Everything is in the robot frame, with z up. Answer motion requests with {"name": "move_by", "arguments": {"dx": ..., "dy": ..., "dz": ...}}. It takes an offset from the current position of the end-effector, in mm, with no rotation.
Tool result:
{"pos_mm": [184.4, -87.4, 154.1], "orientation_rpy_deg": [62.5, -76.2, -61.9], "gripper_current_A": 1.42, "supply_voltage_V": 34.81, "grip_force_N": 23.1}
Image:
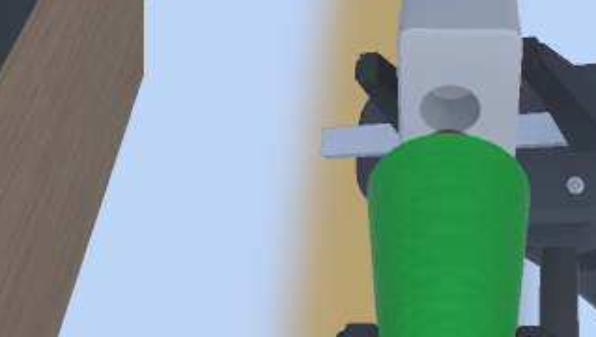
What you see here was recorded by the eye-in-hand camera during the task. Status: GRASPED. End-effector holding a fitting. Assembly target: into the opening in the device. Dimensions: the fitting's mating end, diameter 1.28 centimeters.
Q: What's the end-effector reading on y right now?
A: -87.4 mm
